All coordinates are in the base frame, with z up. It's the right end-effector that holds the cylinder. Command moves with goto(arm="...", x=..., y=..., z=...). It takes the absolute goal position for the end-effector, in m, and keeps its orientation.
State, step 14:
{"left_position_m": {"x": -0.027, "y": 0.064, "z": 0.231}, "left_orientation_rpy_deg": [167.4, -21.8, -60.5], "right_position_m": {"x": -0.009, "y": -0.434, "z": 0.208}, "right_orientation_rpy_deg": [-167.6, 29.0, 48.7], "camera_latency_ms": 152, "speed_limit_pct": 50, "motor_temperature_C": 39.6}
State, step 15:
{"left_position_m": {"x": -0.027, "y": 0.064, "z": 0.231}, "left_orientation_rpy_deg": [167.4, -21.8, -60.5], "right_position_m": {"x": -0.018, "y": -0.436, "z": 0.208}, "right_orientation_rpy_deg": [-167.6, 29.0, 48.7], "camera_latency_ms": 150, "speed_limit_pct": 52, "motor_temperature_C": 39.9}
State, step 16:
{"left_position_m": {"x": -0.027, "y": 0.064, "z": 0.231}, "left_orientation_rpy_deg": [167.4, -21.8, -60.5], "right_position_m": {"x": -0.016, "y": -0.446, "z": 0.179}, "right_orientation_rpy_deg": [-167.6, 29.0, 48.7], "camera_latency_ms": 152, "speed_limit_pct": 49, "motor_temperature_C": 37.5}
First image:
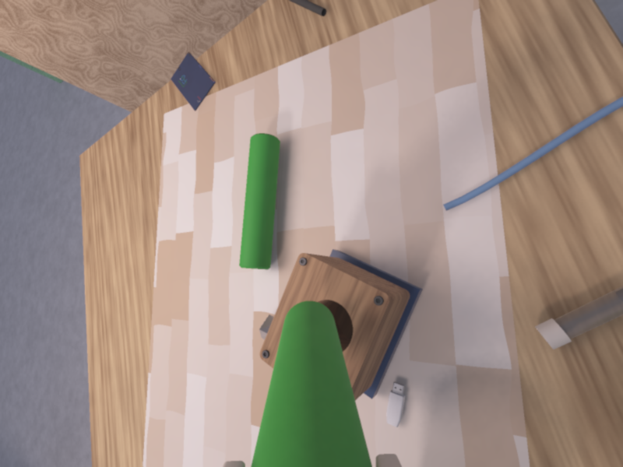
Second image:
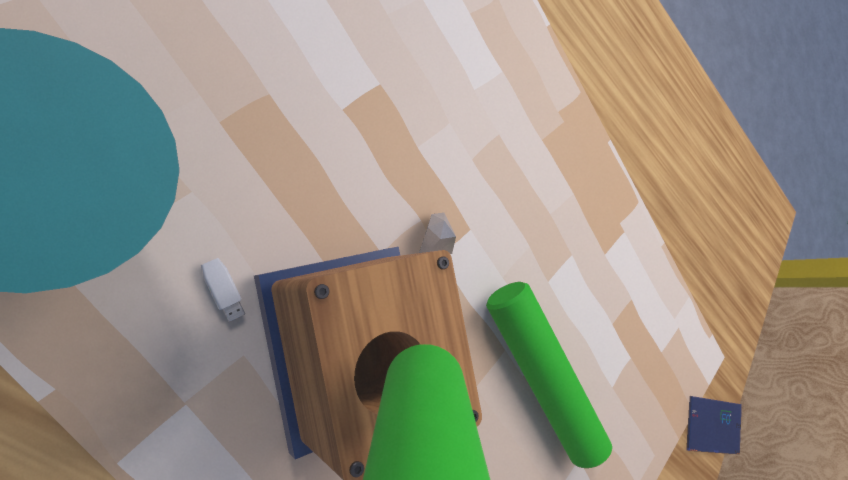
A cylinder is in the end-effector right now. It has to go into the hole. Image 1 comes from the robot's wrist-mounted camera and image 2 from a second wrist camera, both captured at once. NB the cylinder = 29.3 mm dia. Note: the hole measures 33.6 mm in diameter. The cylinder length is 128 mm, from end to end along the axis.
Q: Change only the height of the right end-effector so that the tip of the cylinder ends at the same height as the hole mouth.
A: goto(arm="right", x=-0.016, y=-0.446, z=0.162)
